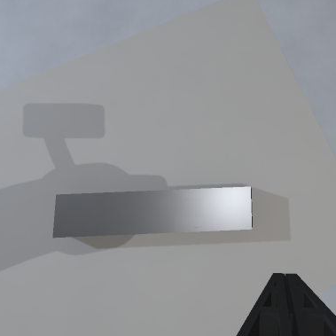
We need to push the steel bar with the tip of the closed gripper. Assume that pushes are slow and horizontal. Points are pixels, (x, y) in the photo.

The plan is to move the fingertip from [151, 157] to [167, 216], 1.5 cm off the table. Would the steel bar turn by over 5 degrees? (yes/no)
yes
